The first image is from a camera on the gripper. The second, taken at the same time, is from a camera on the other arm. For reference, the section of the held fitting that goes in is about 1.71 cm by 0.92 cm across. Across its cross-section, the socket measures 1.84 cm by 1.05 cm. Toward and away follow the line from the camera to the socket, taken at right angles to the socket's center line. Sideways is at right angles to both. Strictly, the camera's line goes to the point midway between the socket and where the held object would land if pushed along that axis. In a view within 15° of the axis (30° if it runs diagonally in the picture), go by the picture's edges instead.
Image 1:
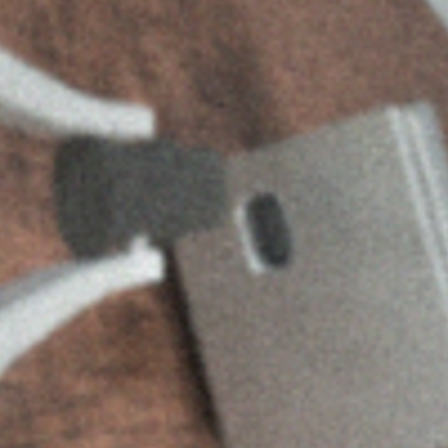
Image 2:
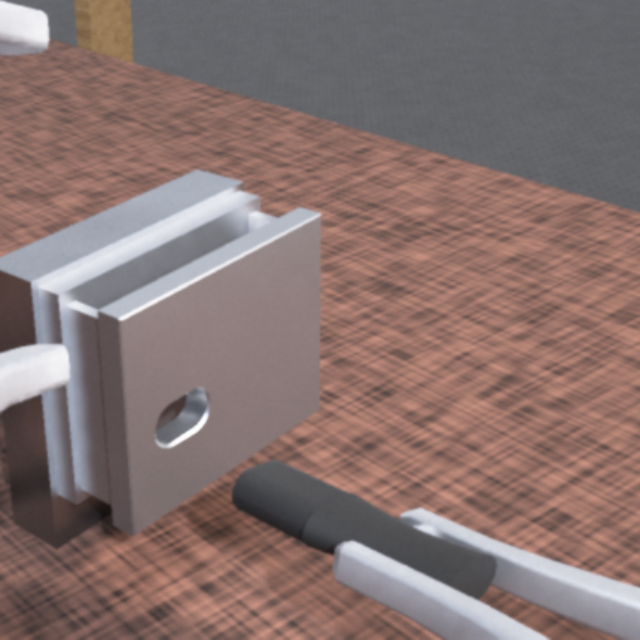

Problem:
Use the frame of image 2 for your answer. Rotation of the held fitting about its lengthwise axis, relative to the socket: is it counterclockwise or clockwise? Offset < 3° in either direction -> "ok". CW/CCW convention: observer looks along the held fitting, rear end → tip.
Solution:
clockwise
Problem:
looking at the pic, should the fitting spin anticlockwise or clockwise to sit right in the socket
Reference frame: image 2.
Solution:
anticlockwise
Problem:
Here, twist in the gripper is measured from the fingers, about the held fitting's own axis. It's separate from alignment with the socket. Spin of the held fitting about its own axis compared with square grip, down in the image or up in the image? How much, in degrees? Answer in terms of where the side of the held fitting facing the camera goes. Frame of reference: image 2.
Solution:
0°
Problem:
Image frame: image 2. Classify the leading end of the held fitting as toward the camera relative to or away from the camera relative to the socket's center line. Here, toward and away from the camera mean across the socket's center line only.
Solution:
toward
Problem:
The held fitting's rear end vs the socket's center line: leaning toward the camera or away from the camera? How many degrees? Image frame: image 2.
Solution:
0°
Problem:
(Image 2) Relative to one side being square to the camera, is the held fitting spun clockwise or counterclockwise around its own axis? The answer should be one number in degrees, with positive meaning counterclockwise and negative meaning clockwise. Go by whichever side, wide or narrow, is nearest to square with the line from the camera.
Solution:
29
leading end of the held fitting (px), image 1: [206, 188]
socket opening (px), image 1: [267, 231]
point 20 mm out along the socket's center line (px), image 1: [235, 238]
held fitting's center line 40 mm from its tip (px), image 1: [111, 194]
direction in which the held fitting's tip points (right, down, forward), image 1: [0.45, -0.06, 0.89]
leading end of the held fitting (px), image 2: [255, 483]
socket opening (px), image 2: [183, 417]
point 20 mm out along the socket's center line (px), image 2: [250, 448]
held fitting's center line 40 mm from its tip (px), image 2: [423, 563]
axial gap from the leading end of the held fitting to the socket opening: 30 mm
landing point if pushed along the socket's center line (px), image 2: [152, 434]
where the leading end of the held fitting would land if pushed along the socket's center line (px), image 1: [257, 185]
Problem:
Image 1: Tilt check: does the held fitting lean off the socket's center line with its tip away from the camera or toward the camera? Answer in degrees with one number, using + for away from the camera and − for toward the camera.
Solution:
0
